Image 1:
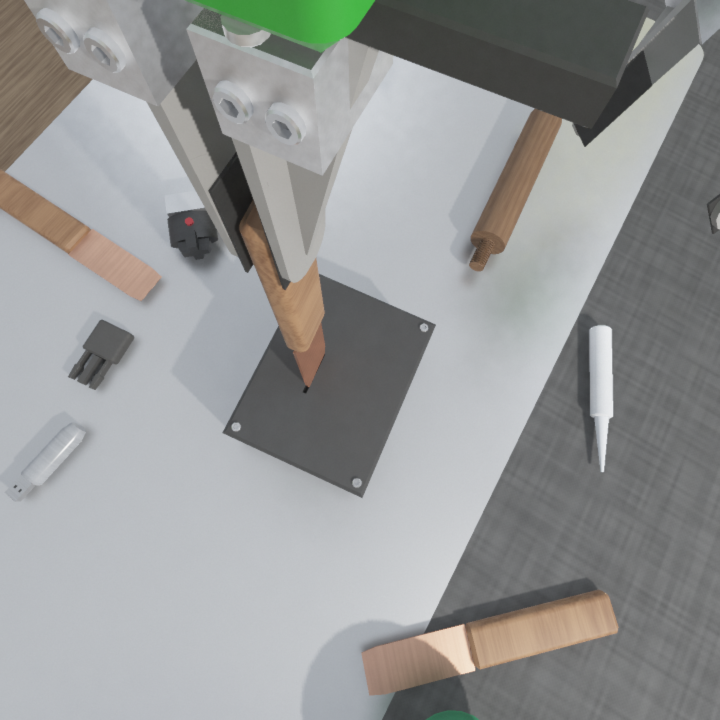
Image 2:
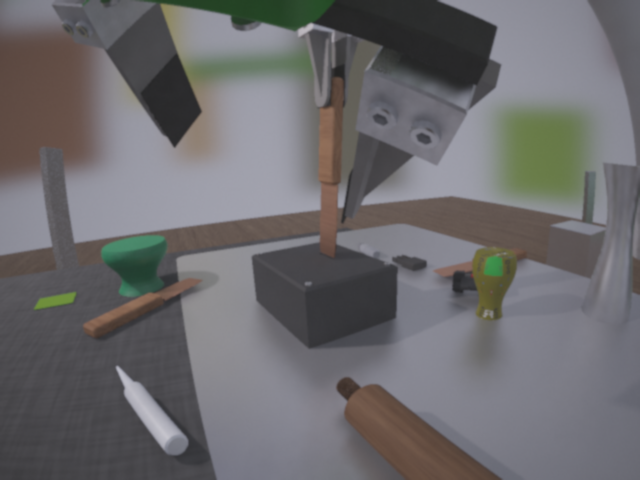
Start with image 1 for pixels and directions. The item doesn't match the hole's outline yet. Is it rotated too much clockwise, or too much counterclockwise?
It's rotated too much counterclockwise.
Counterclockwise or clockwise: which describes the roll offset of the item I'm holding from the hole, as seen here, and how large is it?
Counterclockwise, 2°.
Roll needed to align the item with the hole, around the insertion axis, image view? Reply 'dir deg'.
cw 2
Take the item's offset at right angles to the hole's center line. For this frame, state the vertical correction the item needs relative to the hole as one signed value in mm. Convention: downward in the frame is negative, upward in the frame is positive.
-1.2 mm
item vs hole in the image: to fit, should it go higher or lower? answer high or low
low
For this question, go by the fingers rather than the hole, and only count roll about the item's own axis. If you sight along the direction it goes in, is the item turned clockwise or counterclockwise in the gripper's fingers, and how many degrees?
Counterclockwise, 5 degrees
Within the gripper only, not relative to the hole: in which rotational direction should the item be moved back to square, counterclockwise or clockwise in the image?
Clockwise
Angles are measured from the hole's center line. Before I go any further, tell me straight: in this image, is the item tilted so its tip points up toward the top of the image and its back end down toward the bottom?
No
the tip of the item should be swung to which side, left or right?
left
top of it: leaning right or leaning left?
left
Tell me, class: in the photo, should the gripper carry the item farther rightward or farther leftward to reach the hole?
It should carry it farther leftward.
